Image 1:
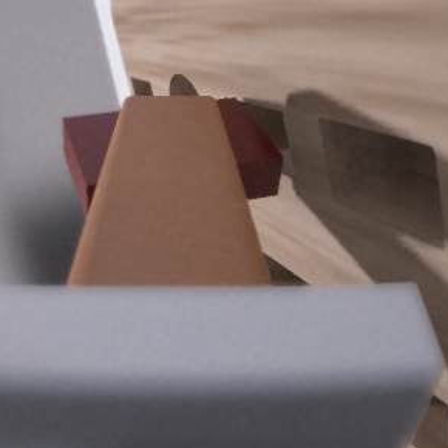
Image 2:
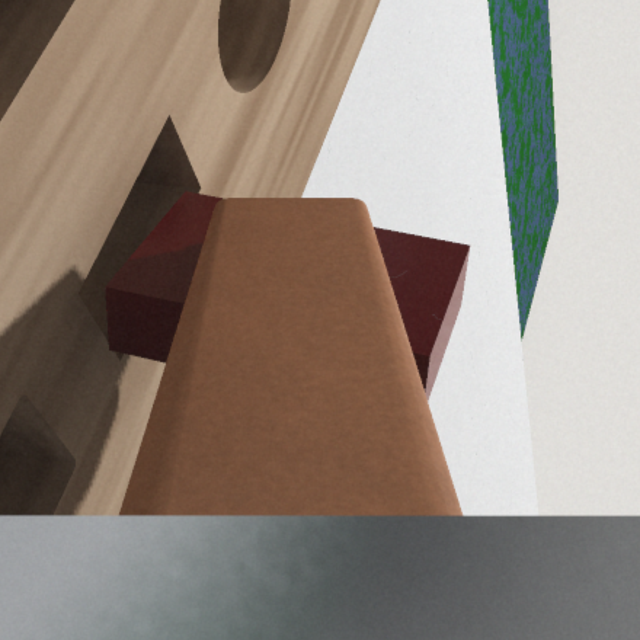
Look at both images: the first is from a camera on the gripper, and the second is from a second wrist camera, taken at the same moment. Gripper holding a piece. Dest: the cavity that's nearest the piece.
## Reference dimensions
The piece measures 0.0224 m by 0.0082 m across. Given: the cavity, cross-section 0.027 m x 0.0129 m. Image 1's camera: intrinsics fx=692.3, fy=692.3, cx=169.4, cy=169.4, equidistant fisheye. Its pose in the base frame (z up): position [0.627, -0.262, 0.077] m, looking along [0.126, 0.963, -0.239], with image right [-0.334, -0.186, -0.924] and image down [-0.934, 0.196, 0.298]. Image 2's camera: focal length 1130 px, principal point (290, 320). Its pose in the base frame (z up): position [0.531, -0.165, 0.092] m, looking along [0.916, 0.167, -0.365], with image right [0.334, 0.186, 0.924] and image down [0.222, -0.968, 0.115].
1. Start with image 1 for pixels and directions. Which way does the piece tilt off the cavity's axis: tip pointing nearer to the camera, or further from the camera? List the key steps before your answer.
If it were straight, the piece would be seen about 69° from end-on
It's seen about 67° from end-on
Its rear end leans 69 - 67 = 2° nearer to the camera, so its tip points further from the camera
So: further
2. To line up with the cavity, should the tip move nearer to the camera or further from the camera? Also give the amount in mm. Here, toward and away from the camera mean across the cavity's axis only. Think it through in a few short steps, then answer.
Image 1: tip at (255, 143), cavity at (257, 135)
Image 2: tip at (149, 266), cavity at (145, 235)
Let g be the gap along the axis, d the offset away from image 1's camera, and s the offset downward in image 1
s ≈ 1.5 mm
In image 1 it looks 0.8 mm out along the axis: 0.93 g + 0.37 d = 0.8
In image 2 it looks 3.4 mm across the axis (down is positive): -0.93 d - 0.37 s = 3.4
Solving: g = 2.6 mm, d = -4.3 mm
So: further, 4.3 mm
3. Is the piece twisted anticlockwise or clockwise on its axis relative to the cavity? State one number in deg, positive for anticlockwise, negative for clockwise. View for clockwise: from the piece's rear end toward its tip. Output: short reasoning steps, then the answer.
Across its tip, its midline runs from (253, 162) to (258, 125)
Matched to the cavity, that would run from (256, 165) to (254, 122)
So it's rolled about 22° clockwise
So: -22
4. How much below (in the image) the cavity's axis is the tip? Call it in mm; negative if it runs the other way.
1.5
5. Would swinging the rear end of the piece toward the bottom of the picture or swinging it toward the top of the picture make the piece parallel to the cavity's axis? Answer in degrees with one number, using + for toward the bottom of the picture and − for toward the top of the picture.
9
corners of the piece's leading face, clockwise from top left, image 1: (235, 97), (283, 156), (277, 195), (231, 132)
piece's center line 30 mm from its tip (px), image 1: (99, 165)
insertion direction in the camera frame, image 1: [0.92, -0.30, 0.24]
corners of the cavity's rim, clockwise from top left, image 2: (169, 114), (201, 187), (120, 361), (78, 293)
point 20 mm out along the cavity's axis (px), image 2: (303, 251)
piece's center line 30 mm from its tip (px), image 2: (406, 320)
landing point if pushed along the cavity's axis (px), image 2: (129, 264)
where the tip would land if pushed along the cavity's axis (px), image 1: (267, 140)
